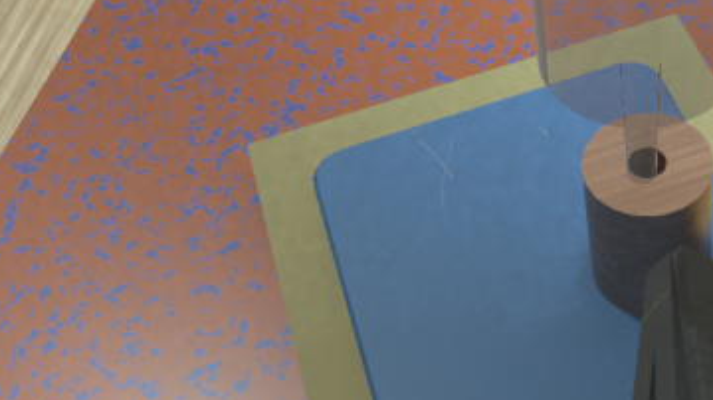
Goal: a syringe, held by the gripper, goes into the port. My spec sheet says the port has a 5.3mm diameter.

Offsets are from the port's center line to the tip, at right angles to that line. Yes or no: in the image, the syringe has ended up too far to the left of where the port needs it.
Yes
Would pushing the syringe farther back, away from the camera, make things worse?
No
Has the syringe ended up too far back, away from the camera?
No
